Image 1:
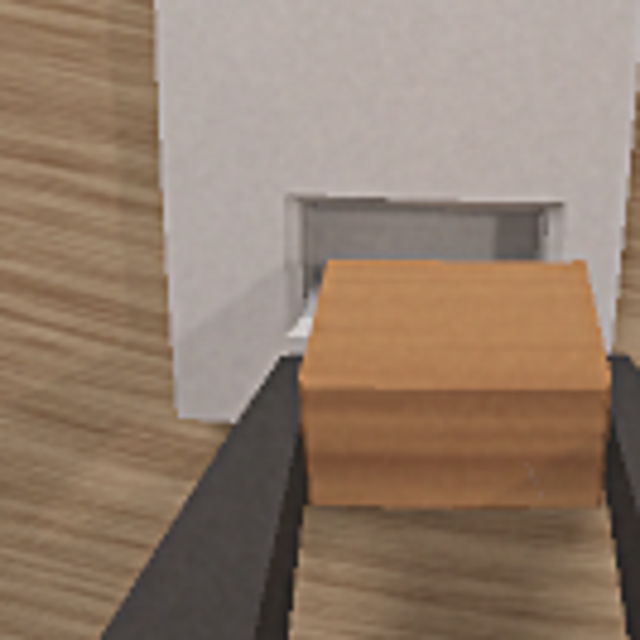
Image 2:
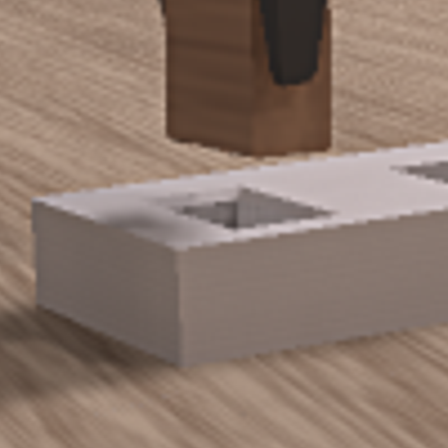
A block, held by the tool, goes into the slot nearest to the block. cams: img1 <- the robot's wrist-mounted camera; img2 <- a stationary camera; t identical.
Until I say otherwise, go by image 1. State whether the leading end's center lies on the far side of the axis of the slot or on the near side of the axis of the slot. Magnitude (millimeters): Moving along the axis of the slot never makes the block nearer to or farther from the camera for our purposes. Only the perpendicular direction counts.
near side, 0.2 mm
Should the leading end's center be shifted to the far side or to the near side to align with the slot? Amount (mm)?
far side, 0.2 mm
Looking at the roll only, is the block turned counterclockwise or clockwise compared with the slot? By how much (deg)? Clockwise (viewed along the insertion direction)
counterclockwise, 2 degrees
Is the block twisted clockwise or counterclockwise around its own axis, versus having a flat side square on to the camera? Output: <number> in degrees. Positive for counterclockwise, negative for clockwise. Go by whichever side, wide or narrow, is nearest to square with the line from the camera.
0
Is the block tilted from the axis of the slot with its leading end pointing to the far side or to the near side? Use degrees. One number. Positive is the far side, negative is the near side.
2
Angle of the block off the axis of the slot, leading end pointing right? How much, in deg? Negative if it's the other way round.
1
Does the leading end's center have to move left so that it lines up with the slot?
yes
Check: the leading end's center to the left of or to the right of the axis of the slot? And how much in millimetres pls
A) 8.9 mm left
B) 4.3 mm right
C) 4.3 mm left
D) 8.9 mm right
B
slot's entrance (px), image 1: (423, 273)
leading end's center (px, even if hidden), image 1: (456, 317)
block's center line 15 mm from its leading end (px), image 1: (455, 379)
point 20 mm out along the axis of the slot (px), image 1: (419, 353)
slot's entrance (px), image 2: (237, 207)
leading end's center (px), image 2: (247, 146)
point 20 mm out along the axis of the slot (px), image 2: (232, 97)
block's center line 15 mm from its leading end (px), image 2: (246, 62)
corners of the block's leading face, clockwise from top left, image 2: (171, 140), (240, 134), (326, 151), (254, 158)
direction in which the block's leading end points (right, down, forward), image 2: [0.02, 0.99, 0.15]
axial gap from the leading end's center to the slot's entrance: 11.7 mm
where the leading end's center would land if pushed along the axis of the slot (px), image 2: (250, 210)
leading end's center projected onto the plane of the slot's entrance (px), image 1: (455, 272)
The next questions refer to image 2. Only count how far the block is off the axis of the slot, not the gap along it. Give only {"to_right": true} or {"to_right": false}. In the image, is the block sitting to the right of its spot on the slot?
{"to_right": true}
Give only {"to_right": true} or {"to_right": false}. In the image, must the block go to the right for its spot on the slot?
{"to_right": false}
